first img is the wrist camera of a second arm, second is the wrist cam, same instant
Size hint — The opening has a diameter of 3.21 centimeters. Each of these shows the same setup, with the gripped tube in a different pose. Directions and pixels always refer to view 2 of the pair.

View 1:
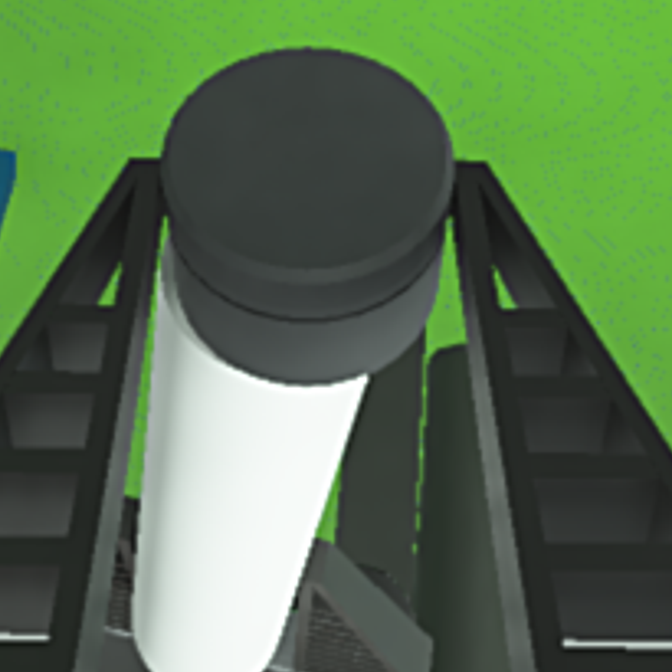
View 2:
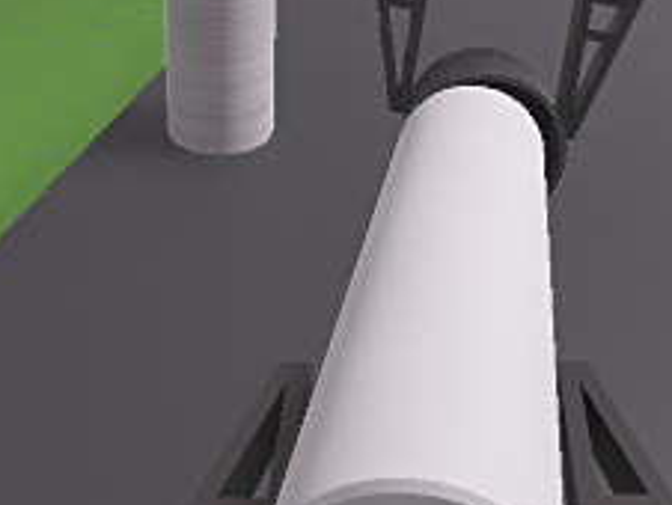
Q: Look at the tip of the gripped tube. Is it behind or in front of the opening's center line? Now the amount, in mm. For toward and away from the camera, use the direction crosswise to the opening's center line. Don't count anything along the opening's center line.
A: in front, 1 mm

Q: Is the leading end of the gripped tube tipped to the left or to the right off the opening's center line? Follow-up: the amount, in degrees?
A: right, 7°
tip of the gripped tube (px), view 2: (470, 156)
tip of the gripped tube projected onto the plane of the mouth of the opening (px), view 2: (469, 152)

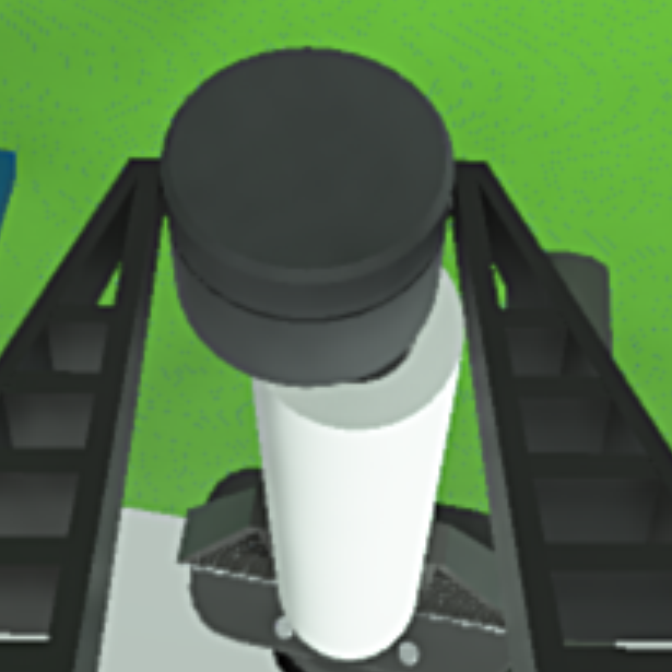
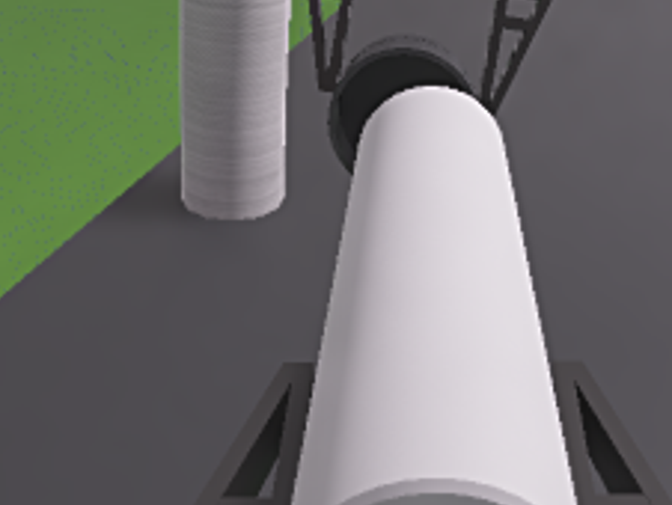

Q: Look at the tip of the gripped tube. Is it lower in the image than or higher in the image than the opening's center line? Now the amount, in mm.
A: lower, 3 mm

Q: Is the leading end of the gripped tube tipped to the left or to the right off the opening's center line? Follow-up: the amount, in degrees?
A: 0°
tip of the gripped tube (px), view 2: (431, 156)
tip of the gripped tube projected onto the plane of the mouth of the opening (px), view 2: (431, 137)

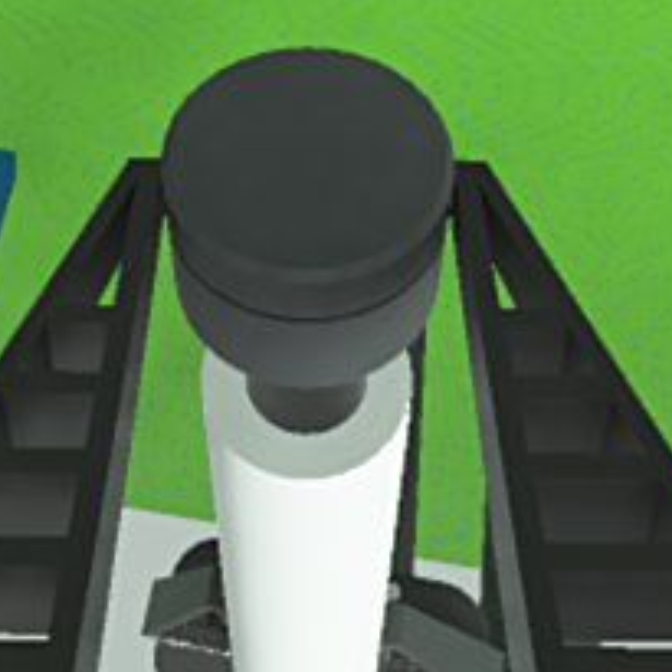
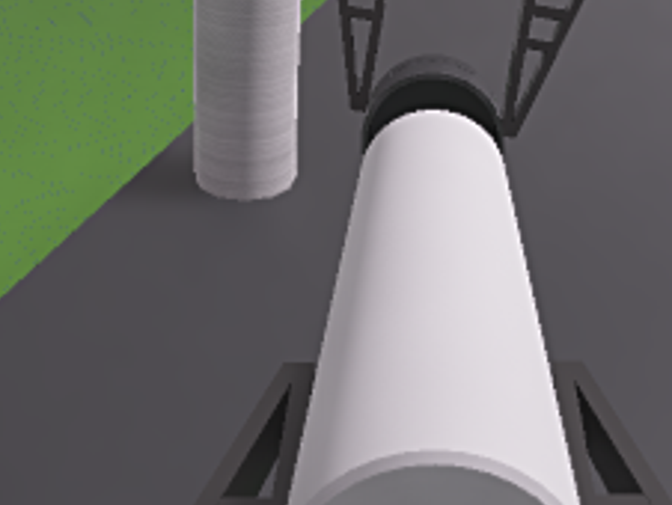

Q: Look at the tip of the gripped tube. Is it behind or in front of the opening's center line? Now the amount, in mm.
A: 0 mm

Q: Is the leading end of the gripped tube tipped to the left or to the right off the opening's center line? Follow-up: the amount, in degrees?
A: 0°
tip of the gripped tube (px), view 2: (432, 180)
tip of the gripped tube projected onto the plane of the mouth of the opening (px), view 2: (432, 143)

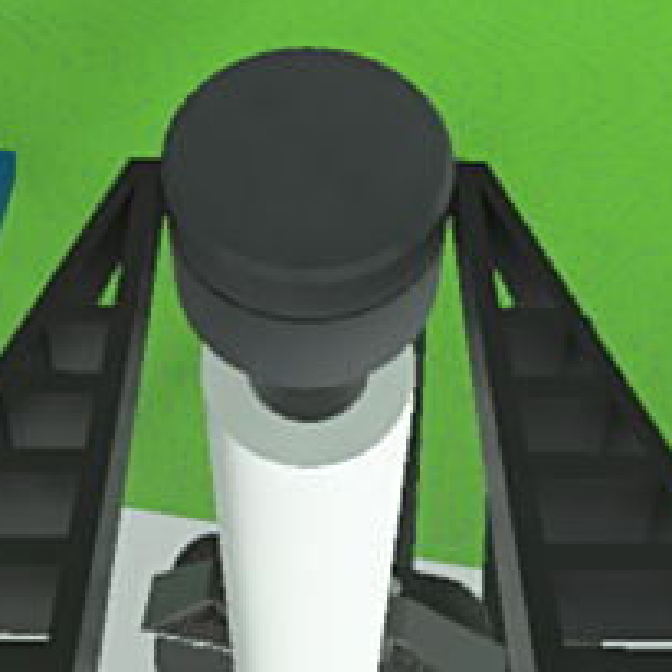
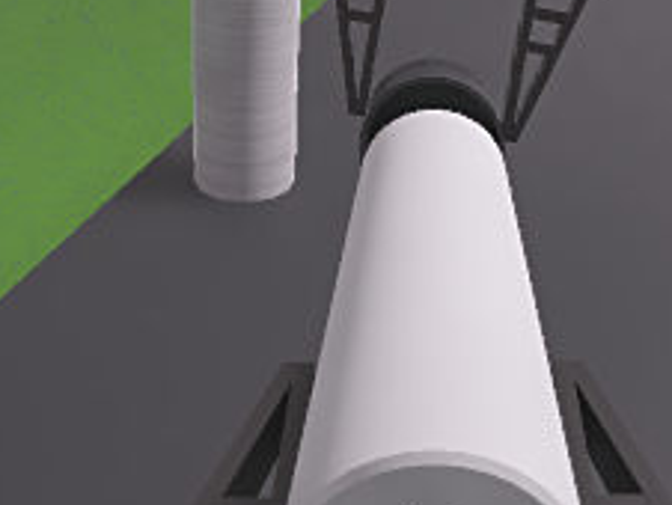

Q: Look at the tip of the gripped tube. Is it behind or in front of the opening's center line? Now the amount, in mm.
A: 0 mm

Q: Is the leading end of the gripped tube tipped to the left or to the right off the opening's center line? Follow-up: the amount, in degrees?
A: 0°
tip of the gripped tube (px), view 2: (433, 180)
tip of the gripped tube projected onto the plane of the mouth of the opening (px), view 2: (433, 147)

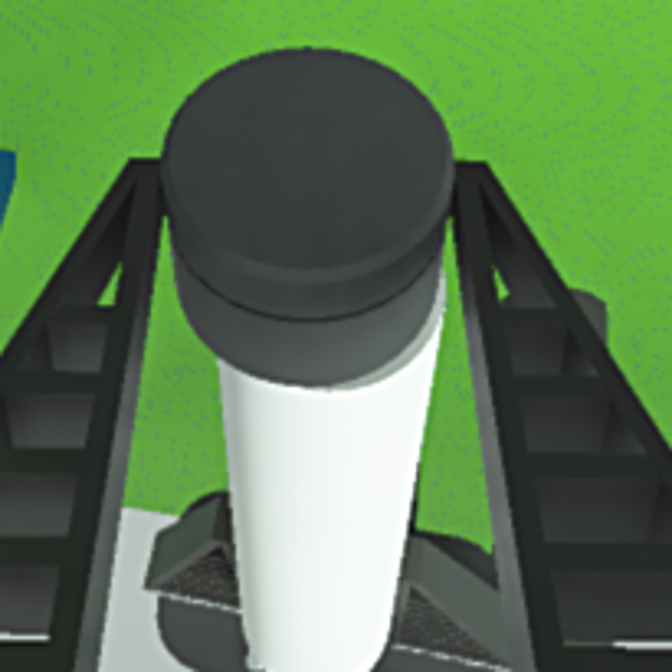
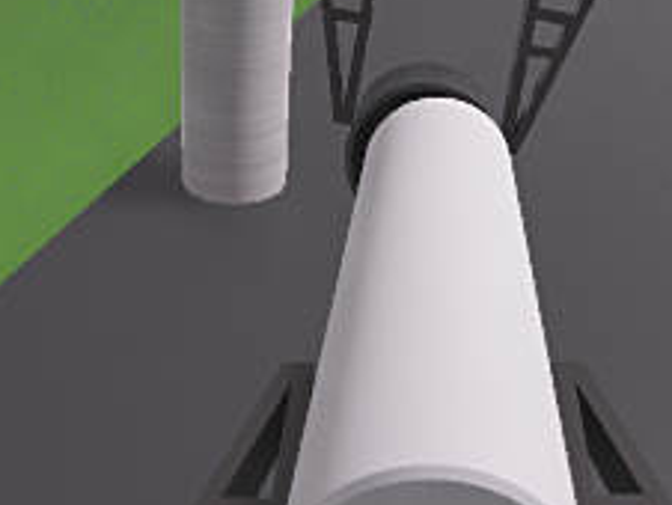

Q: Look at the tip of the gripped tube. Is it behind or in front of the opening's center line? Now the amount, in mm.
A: 0 mm

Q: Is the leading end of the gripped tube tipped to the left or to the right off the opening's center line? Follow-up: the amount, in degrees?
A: right, 1°
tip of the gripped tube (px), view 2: (437, 167)
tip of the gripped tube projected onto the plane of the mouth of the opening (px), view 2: (437, 162)
